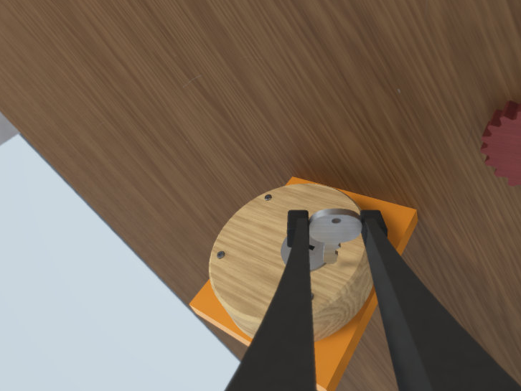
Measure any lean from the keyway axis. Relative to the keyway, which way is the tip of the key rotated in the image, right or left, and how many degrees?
Left, 12 degrees

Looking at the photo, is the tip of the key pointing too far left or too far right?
It's pointing too far left.

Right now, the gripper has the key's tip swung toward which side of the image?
Left

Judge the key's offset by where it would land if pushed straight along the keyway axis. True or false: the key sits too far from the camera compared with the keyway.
False

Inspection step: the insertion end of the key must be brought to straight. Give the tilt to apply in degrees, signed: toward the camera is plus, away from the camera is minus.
13°

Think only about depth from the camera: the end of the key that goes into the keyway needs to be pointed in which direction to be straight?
Toward the camera

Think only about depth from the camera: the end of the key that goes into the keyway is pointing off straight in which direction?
Away from the camera

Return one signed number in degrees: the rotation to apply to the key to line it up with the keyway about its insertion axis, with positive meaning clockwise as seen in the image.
33

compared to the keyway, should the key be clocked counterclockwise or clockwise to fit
clockwise

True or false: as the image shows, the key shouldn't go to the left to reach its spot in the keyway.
False
